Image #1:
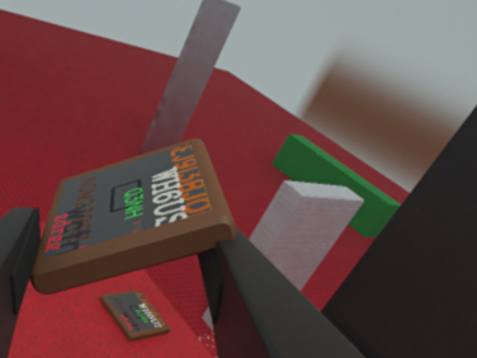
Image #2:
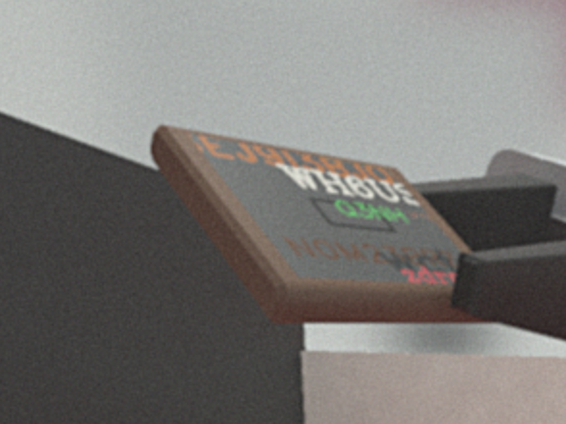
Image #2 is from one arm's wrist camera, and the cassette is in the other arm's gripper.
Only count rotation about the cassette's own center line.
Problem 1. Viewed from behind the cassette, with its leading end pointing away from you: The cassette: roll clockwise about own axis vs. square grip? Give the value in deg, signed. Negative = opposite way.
-20.9
